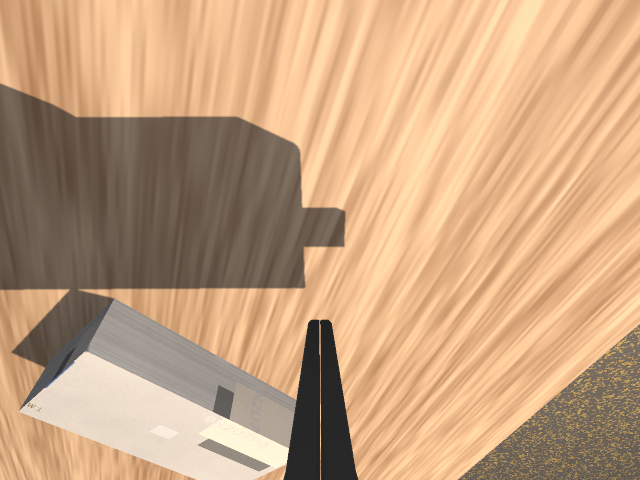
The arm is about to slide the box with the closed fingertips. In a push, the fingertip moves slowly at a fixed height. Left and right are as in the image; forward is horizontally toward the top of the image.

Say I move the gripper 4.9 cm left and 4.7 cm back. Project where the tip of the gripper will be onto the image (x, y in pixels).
(191, 407)

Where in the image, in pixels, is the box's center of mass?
(179, 408)

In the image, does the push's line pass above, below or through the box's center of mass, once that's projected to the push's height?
Through it

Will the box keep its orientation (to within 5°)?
Yes.
